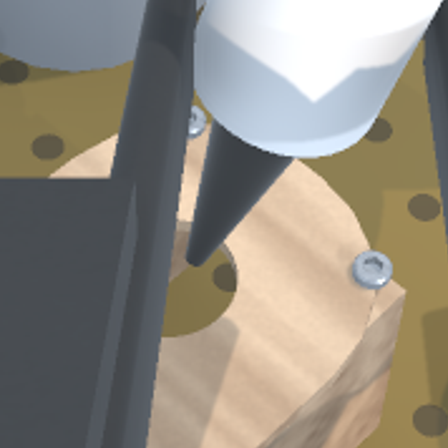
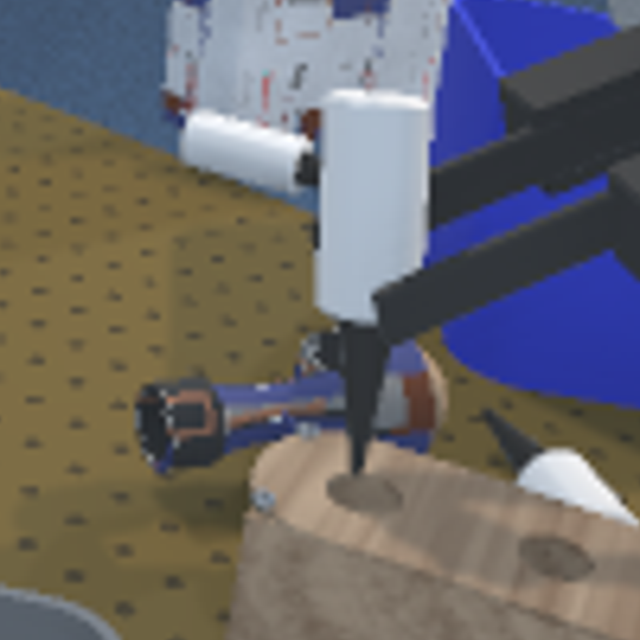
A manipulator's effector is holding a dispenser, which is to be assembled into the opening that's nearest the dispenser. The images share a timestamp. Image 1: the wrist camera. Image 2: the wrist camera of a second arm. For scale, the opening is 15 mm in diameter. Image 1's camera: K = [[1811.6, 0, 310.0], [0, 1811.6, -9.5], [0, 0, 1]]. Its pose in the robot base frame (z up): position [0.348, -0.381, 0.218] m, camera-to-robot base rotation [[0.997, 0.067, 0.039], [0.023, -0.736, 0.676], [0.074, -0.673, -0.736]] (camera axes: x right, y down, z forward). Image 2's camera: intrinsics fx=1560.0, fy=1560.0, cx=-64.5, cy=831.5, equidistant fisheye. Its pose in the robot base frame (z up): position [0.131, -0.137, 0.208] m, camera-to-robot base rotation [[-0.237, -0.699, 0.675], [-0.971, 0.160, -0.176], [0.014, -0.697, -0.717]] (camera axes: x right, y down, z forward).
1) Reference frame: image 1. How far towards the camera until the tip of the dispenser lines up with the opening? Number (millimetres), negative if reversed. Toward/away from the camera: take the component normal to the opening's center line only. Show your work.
Image 1: bottom at [195, 257], opening at [167, 276]
Image 2: bottom at [356, 474], opening at [365, 493]
Let g be the gap along the axis, d the offset away from image 1's camera, and s the offset to the right in image 1
s ≈ 2.9 mm
In image 1 it looks 2.1 mm out along the axis: 0.55 g + 0.83 d - 0.01 s = 2.1
In image 2 it looks 3.1 mm out along the axis: 0.85 g - 0.3 d + 0.43 s = 3.1
Solving: g = 2.5 mm, d = 0.9 mm
=> 0.9

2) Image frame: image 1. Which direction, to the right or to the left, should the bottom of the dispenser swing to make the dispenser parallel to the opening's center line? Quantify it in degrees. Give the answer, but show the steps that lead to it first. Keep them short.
Bottom at [195, 257]
30 mm back along its center line: [277, 89]
If it were straight, that would be at [204, 76]
The difference has a component of 74.1 px to the right
At about 10.63 px/mm, that's 74.1 / 10.63 = 7.0 mm
Its top leans asin(7.0 / 30) = 13° that way, so its bottom points to the left
=> 13 degrees right

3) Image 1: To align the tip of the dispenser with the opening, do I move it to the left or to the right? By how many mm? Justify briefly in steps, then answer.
Bottom at [195, 257], opening at [167, 276]
Gap along the axis ≈ 2.5 mm
Pushed straight in, it lands at [195, 270]
Its miss has a component of 26.8 px to the right
Scale that way ≈ 9.38 px/mm
Offset = 26.8 / 9.38 = 2.9 mm
=> 2.9 mm left
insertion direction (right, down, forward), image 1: [-0.07, 0.67, 0.74]
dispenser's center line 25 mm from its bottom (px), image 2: [365, 345]
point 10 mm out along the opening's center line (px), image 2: [374, 448]
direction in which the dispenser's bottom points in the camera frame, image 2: [0.03, 0.84, 0.54]
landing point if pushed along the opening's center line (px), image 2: [353, 485]

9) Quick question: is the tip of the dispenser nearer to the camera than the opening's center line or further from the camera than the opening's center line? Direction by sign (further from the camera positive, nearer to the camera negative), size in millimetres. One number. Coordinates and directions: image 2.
1.9

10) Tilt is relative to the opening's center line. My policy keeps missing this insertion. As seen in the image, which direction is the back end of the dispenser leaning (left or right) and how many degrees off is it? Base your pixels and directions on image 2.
Left, 7 degrees

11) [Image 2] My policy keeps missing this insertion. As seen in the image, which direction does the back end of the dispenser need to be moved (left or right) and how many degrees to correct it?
Right, 7 degrees
